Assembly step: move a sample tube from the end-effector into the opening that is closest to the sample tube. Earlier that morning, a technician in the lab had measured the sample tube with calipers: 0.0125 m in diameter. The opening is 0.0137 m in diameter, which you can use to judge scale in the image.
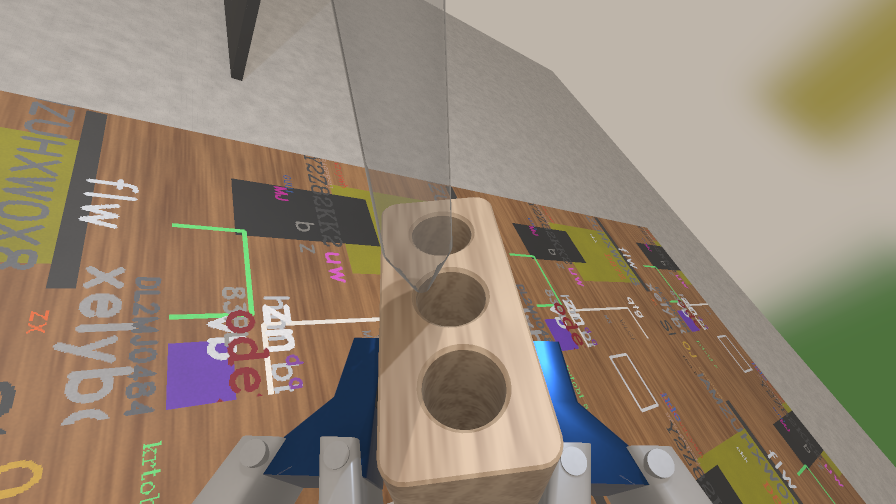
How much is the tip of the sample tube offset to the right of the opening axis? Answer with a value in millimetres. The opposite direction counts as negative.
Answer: -5.5
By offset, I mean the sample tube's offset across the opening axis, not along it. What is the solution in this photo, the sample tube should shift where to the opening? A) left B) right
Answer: B
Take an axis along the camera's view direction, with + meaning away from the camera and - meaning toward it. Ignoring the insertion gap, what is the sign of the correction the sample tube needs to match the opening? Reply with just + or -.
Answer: -
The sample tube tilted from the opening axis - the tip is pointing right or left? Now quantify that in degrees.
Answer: 0°
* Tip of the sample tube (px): (422, 286)
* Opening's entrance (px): (450, 295)
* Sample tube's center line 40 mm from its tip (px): (397, 77)
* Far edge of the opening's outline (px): (447, 269)
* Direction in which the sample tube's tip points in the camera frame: [0.03, 0.72, 0.70]
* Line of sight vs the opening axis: 39°
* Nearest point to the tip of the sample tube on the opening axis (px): (450, 292)
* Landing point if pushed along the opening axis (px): (422, 289)
